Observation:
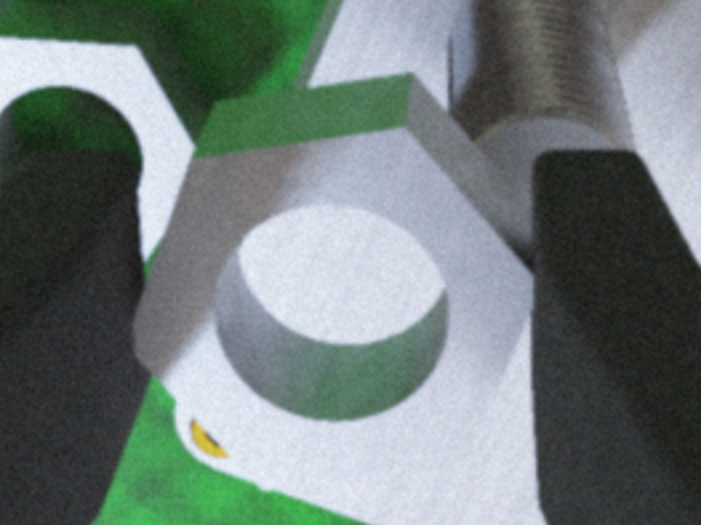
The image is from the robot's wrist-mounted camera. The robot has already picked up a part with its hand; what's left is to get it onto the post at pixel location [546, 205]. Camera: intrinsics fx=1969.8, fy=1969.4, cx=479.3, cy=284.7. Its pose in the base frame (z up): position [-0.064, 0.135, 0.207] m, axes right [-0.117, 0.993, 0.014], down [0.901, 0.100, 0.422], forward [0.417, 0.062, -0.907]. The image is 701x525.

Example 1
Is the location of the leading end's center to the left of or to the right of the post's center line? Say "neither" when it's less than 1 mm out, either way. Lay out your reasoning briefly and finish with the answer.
Leading end at [345, 245], post at [546, 205]
Gap along the axis ≈ 4.8 mm
Pushed straight on, it lands at [348, 220]
Its miss has a component of 197.6 px to the left
Scale that way ≈ 12.78 px/mm
Offset = 197.6 / 12.78 = 15.5 mm
Answer: Left
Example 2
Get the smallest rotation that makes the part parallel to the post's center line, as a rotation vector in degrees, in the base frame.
[-2, 2, 0]
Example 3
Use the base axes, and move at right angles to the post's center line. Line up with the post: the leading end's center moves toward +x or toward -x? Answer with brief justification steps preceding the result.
Move to the right ≈ 15.5 mm, along [-0.11, 0.99, 0.00]
Move further from the camera ≈ -1.4 mm, along [0.99, 0.11, 0.00]
x: 15.5 × -0.11 + -1.4 × 0.99 = -3.1 mm
Answer: -x
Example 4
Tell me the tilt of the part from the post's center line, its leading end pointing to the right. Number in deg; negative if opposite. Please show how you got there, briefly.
Leading end at [345, 245]
10 mm back along its center line: [335, 296]
If it were straight, that would be at [339, 301]
The difference has a component of 3.5 px to the left
At about 14.0 px/mm, that's 3.5 / 14.0 = 0.2 mm
Its rear end leans asin(0.2 / 10) = 1° that way, so its leading end points to the right
Answer: +1
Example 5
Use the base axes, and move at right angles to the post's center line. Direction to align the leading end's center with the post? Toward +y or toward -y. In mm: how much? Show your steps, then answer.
Move to the right ≈ 15.5 mm, along [-0.11, 0.99, 0.00]
Move further from the camera ≈ -1.4 mm, along [0.99, 0.11, 0.00]
y: 15.5 × 0.99 + -1.4 × 0.11 = 15.2 mm
Answer: 15.2 mm +y
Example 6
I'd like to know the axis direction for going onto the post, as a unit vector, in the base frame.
[0.00, 0.00, -1.00]
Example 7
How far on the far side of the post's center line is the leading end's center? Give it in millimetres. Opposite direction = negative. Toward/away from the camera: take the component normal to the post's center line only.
+1.4
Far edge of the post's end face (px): [544, 289]
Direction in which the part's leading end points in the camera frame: [0.01, -0.38, 0.92]
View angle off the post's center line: 23 deg
